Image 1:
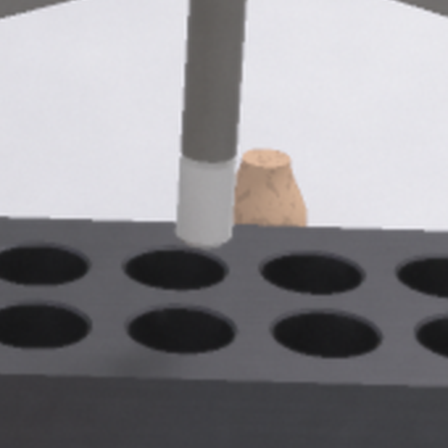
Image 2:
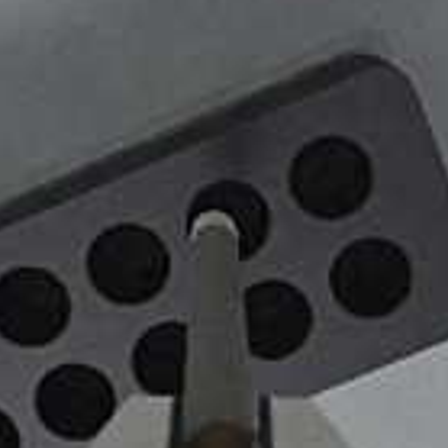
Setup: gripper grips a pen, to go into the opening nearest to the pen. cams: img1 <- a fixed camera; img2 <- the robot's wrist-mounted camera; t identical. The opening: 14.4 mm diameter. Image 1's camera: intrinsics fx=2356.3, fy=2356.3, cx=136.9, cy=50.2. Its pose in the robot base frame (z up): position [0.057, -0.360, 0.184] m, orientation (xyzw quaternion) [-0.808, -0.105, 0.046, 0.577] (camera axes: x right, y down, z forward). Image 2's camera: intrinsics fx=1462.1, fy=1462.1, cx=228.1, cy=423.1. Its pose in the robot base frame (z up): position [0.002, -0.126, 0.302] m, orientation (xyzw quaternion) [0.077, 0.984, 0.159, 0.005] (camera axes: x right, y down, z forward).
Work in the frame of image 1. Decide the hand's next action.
It's lined up and straight, so guide it straight in.

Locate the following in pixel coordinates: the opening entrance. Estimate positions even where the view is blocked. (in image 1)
(181, 328)

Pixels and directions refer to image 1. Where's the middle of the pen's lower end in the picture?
(203, 240)

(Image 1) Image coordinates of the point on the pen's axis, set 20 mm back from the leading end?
(211, 97)

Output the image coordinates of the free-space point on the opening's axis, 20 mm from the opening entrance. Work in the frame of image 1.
(189, 190)

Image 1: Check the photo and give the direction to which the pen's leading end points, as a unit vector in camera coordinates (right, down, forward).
[-0.05, 0.94, 0.33]

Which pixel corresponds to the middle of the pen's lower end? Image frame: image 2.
(214, 232)

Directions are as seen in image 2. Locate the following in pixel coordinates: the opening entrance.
(228, 222)

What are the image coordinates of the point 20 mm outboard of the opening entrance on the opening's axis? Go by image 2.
(230, 244)

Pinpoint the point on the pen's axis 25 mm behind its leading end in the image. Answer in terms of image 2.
(215, 263)

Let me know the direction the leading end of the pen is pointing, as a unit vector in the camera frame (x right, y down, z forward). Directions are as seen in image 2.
[-0.01, -0.31, 0.95]

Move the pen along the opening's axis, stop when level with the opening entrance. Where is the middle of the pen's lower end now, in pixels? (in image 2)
(213, 217)

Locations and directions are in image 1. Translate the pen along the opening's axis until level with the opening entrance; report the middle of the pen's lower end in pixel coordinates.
(197, 334)
